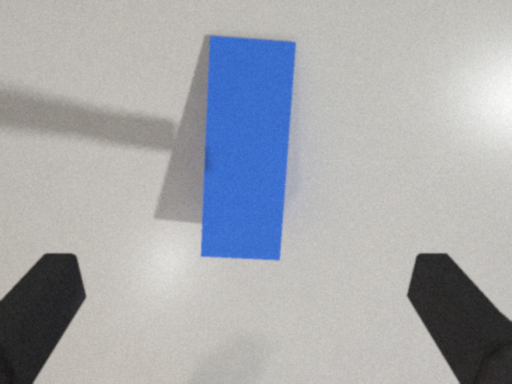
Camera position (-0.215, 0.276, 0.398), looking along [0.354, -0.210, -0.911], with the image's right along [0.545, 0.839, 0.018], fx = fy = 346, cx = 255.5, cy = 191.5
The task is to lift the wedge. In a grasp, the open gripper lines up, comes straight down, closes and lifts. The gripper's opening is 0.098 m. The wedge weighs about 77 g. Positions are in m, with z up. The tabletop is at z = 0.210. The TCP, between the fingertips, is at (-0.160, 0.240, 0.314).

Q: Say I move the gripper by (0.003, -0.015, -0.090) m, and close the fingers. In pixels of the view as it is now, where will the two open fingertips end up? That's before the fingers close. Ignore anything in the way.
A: (138, 188) and (317, 188)

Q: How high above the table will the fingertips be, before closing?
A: 0.014 m

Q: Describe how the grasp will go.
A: It's held firmly, and lifts cleanly.

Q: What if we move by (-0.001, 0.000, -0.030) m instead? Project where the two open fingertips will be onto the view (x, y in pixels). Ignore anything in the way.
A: (116, 223) and (376, 224)

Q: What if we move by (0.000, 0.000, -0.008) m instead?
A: (93, 261) and (400, 260)

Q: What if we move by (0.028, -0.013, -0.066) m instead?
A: (161, 242) and (353, 242)

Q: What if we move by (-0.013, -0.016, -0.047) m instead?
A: (80, 201) and (315, 201)

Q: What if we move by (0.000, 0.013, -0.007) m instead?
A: (123, 243) and (440, 243)

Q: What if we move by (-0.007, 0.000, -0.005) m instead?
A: (73, 250) and (395, 250)
